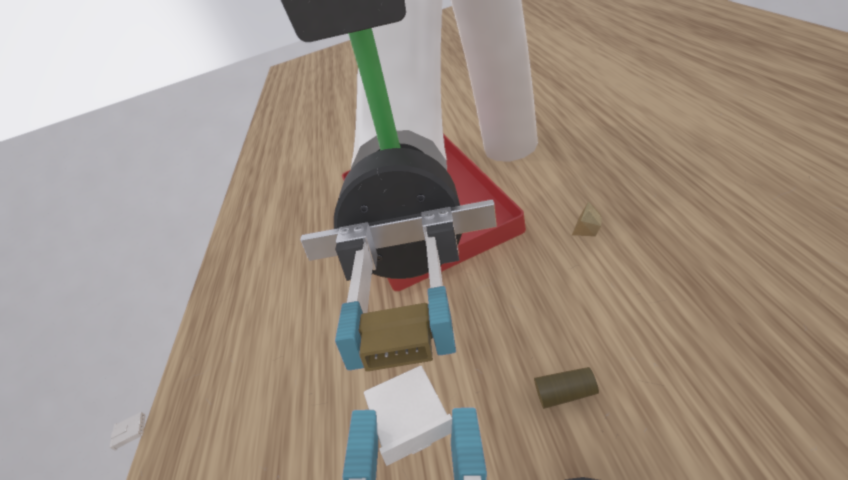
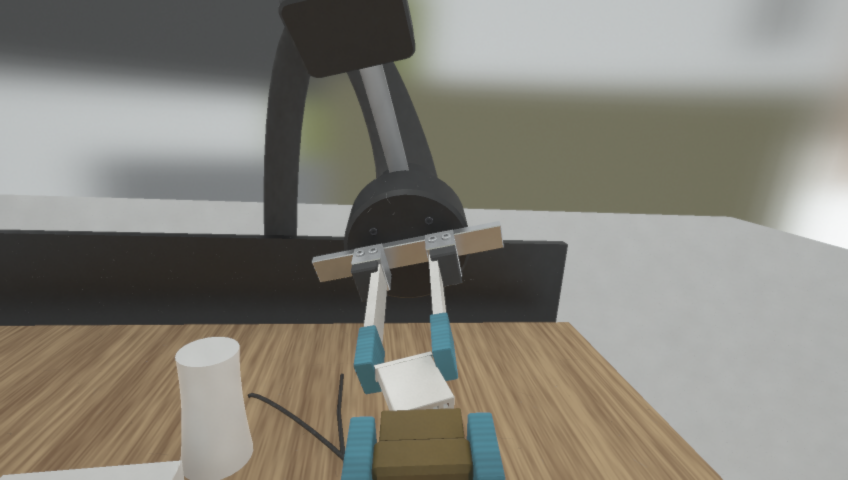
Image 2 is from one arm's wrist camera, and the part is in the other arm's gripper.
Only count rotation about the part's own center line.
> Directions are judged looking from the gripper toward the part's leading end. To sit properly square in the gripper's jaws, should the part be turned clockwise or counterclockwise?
clockwise
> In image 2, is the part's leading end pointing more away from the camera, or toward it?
toward
